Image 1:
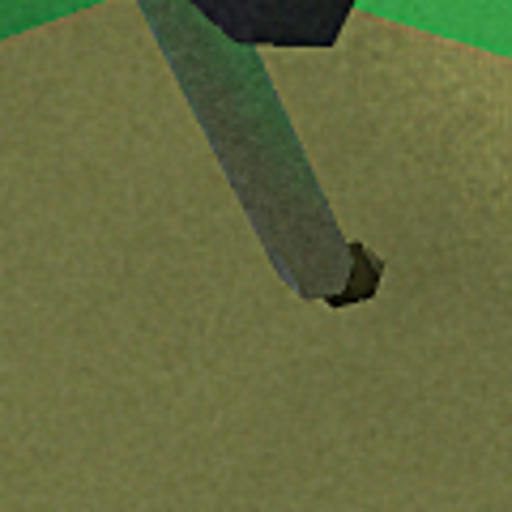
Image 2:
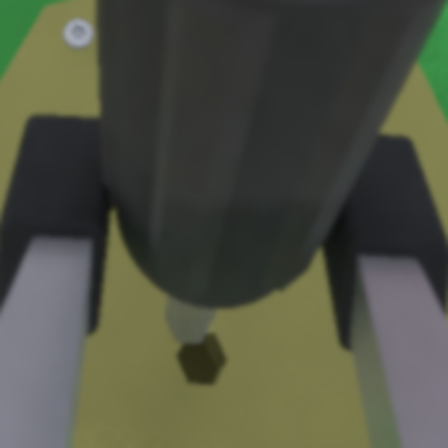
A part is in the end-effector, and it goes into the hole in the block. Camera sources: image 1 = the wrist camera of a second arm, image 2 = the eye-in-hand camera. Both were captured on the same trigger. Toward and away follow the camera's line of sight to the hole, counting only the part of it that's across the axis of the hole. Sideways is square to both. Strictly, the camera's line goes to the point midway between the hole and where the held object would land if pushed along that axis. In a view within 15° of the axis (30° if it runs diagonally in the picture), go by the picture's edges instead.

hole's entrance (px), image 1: (346,274)
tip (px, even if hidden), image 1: (317,270)
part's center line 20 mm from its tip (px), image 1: (262,157)
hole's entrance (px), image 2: (201,357)
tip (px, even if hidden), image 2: (188,319)
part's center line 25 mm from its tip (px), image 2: (197,277)
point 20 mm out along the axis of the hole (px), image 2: (227,328)
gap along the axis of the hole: 8 mm
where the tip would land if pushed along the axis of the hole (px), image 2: (179,330)
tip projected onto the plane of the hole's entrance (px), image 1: (345,317)
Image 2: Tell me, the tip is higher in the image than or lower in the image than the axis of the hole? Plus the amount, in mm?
3 mm higher
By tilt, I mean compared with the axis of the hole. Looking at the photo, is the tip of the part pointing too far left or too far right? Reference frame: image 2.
It's pointing too far right.
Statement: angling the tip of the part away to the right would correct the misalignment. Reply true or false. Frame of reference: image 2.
false
